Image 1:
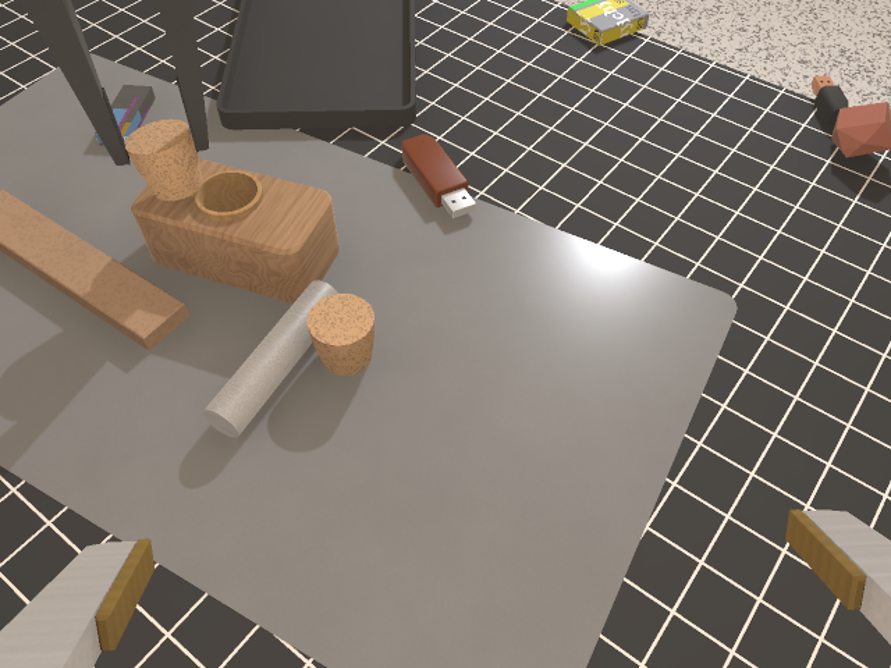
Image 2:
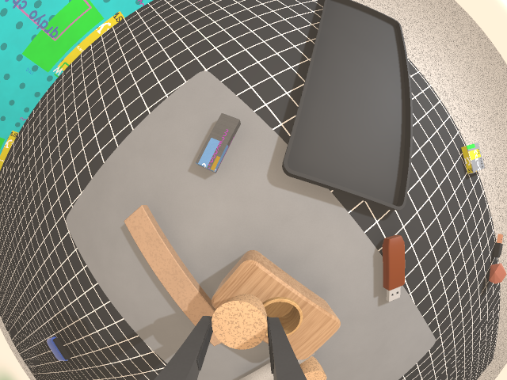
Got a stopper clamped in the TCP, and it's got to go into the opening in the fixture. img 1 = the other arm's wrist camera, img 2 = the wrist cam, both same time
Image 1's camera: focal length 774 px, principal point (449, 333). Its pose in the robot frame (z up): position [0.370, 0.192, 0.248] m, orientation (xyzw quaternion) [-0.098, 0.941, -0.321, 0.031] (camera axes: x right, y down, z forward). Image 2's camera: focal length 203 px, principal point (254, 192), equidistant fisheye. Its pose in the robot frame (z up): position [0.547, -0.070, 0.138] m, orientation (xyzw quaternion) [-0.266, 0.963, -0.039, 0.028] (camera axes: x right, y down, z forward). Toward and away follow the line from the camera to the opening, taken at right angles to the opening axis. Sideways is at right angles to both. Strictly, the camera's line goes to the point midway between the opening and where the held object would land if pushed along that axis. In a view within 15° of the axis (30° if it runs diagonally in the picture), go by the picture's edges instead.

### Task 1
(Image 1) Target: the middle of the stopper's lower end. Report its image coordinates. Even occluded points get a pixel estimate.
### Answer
(178, 186)

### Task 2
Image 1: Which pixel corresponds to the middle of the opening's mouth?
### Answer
(227, 191)

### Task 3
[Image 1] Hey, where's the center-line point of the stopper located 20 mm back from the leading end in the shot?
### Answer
(160, 143)

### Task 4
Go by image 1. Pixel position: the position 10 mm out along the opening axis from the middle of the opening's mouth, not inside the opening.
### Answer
(222, 172)

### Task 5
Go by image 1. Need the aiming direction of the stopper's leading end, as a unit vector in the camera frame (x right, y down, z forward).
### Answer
[0.12, 0.70, 0.71]

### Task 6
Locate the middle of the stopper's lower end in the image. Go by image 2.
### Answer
(246, 310)

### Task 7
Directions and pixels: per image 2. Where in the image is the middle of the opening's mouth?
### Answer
(279, 319)

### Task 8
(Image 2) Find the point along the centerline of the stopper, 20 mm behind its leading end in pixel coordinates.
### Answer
(240, 323)

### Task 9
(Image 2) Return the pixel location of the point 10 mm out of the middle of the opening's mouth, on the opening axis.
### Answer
(280, 328)

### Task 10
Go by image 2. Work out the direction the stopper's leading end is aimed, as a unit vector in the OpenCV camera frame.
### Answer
[0.11, 0.24, 0.96]

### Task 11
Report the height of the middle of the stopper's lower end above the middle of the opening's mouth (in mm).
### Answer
1.8 mm

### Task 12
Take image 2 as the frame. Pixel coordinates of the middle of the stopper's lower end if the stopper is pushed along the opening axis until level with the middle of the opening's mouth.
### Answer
(246, 308)

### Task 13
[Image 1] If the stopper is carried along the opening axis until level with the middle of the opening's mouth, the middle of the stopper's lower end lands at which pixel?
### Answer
(180, 190)

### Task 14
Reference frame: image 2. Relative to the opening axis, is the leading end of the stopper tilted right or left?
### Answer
right

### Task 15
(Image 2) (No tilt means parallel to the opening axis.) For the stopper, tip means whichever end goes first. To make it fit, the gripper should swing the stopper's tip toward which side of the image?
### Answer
Left

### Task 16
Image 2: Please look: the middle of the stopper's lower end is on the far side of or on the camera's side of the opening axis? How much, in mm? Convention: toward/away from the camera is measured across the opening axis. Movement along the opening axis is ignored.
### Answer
camera's side, 7.7 mm

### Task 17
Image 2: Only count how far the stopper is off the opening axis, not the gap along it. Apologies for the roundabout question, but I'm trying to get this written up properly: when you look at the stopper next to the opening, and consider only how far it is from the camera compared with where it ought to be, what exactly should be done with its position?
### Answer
Move it farther from the camera

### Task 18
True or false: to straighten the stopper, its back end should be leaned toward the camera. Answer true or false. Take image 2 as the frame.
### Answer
false

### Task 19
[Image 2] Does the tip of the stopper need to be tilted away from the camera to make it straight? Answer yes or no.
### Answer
no

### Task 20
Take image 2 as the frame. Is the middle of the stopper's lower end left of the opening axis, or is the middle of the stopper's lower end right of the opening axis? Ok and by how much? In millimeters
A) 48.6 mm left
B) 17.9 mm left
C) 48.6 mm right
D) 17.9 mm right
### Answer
B

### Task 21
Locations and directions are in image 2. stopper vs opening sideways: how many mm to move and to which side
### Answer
17.9 mm, right

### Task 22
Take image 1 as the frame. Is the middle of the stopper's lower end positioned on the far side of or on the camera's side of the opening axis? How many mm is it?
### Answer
far side, 8.4 mm

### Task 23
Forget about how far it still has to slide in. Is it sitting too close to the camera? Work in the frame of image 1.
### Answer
No
